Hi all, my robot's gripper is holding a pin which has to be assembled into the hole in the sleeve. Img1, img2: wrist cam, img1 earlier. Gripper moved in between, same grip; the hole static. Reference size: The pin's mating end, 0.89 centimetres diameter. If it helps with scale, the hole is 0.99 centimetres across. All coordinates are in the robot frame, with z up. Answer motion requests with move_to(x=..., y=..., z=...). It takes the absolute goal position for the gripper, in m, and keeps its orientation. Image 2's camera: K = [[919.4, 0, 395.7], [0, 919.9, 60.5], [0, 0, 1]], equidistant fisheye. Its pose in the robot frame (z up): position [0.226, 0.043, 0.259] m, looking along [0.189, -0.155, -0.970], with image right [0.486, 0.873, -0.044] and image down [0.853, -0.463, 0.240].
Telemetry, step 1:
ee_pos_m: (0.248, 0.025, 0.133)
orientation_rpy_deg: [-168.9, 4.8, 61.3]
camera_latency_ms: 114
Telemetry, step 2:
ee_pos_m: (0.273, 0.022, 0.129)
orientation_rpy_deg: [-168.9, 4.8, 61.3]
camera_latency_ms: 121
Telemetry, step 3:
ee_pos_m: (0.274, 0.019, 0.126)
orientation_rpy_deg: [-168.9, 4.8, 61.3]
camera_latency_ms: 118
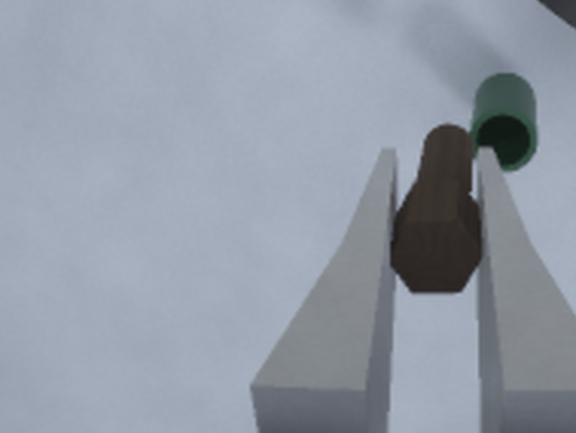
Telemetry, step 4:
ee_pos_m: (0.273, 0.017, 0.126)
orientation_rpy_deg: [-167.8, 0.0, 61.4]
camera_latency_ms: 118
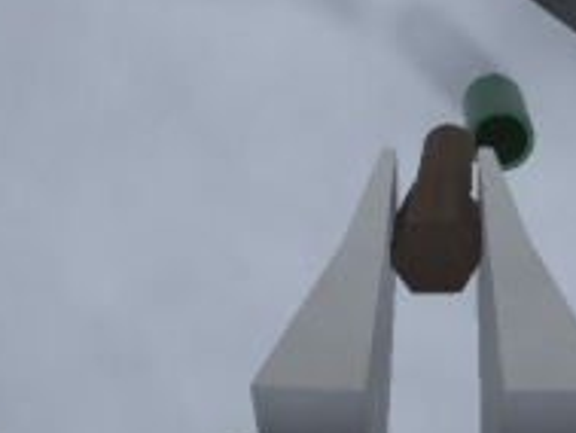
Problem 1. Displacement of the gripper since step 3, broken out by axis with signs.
(-0.001, -0.002, 0.000)
